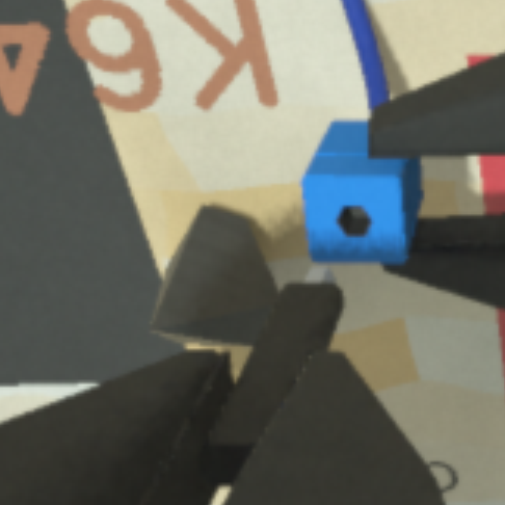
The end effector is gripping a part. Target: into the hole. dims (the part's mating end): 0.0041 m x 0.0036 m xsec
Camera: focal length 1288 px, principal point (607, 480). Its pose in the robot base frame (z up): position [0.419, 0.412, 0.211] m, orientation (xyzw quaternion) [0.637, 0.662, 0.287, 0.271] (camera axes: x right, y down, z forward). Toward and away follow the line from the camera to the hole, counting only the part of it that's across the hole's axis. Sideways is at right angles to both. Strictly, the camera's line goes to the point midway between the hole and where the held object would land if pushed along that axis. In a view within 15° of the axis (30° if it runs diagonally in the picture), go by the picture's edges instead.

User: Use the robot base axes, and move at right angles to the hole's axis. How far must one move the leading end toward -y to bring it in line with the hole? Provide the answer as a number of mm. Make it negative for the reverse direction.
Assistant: -2

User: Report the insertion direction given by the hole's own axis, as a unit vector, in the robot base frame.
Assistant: [0.23, 0.00, -0.97]

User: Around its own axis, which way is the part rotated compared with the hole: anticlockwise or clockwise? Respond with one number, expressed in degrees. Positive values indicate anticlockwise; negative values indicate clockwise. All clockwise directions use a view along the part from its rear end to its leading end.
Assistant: 1

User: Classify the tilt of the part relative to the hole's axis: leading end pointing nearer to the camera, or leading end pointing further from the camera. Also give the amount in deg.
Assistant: 4 degrees further

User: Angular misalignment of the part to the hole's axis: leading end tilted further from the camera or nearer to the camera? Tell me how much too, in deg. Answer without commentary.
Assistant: 4 degrees further

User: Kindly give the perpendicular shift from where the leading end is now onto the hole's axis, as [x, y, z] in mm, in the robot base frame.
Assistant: [-1.0, 1.7, -0.2]

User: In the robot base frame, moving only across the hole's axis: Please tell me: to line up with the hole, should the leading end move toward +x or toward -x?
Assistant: -x

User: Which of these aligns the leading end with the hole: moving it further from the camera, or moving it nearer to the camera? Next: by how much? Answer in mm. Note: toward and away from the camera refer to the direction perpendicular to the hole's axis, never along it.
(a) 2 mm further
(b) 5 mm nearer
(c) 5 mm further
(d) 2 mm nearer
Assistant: d

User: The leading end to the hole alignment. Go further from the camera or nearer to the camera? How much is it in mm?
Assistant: 2 mm nearer

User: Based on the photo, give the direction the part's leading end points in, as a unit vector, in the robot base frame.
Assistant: [0.30, -0.02, -0.95]
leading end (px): (321, 279)
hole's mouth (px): (354, 221)
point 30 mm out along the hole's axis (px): (316, 317)
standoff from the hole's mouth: 17 mm
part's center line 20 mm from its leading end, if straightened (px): (291, 352)
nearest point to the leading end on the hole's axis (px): (334, 272)
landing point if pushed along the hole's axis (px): (342, 227)
